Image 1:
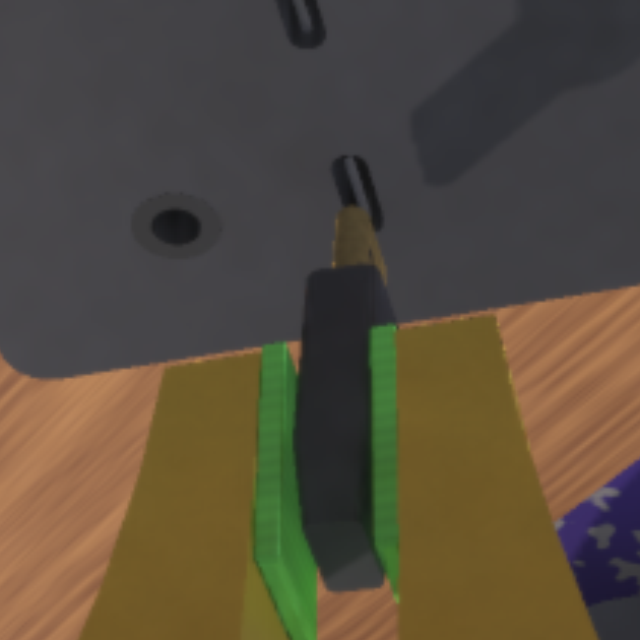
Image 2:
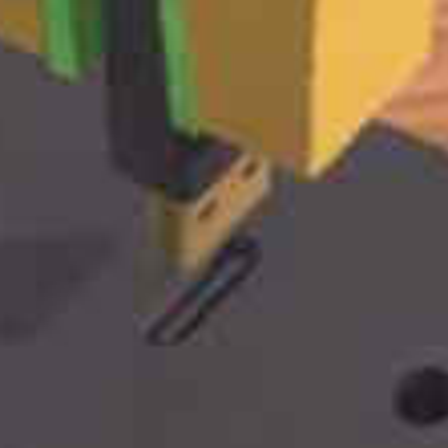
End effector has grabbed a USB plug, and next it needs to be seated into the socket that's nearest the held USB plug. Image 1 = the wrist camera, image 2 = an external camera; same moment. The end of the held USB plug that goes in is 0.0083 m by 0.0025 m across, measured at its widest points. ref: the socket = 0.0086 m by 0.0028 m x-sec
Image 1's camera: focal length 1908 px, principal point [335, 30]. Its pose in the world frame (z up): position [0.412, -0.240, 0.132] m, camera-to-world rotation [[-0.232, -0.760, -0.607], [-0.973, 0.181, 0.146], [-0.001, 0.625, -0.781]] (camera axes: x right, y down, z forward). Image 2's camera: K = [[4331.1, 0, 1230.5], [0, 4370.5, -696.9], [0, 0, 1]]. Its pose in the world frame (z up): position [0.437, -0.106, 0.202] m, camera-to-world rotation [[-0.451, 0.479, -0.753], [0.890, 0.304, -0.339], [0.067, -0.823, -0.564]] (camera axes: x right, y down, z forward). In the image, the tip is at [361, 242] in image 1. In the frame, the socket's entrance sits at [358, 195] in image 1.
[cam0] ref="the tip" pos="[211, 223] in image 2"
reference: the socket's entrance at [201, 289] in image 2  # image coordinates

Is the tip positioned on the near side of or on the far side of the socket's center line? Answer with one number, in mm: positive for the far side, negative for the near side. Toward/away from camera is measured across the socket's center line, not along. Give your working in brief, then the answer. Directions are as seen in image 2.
Image 2: tip at [211, 223], socket at [201, 289]
Image 1: tip at [361, 242], socket at [358, 195]
Let g be the gap along the axis, d the offset away from image 2's camera, and s the offset to the right in image 2
s ≈ 0.8 mm
In image 2 it looks 3.3 mm out along the axis: 0.69 g + 0.73 d = 3.3
In image 1 it looks 0.2 mm across the axis (right is positive): 0.81 d - 0.58 s = 0.2
Solving: g = 3.9 mm, d = 0.8 mm
Answer: 0.8
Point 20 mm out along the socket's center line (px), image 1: [360, 395]
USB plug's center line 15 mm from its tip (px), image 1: [352, 397]
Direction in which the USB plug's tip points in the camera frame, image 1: [0.05, -0.64, 0.77]
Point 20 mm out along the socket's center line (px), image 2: [174, 13]
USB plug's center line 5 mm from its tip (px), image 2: [209, 157]
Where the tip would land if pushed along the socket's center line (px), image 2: [215, 274]
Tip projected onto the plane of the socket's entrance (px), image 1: [361, 206]
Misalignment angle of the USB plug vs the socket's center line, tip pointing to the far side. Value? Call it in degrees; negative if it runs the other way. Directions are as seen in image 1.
-1
